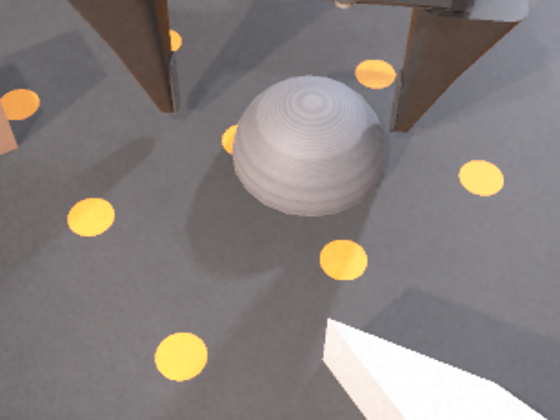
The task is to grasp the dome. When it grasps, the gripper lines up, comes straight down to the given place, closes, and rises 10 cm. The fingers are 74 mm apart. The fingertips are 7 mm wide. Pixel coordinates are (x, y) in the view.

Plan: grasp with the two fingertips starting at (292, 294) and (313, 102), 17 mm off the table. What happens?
A finger hits the dome on the way in.
